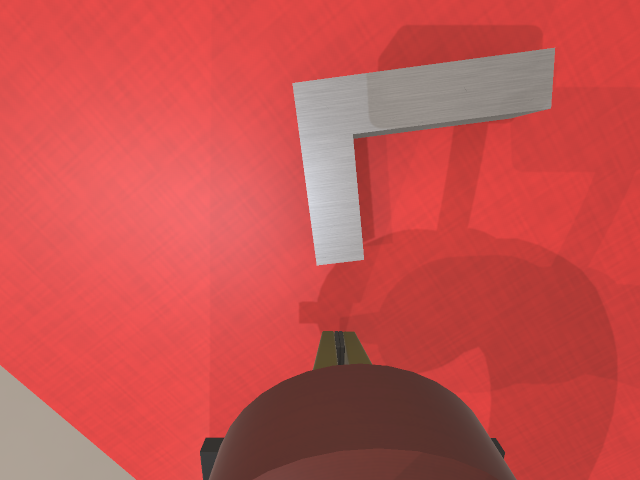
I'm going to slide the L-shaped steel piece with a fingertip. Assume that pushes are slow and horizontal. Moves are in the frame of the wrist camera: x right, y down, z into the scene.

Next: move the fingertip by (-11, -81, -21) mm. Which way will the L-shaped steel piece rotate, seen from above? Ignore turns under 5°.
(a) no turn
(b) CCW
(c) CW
c

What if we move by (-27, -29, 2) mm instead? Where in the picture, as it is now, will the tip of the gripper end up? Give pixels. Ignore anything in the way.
(289, 288)
